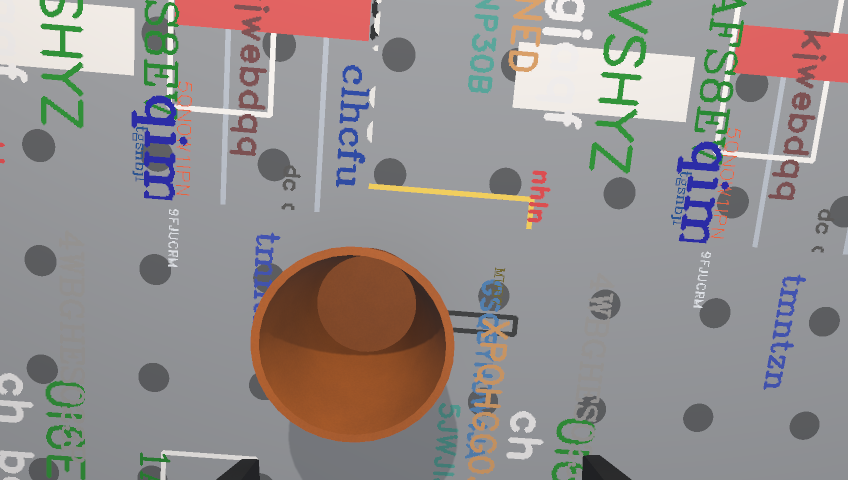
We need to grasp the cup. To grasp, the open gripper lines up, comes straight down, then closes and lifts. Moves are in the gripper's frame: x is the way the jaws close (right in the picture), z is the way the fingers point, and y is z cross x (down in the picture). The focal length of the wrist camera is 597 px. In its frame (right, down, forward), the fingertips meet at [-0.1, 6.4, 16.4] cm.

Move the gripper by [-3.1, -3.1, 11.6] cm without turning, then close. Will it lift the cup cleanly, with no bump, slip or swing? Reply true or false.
true
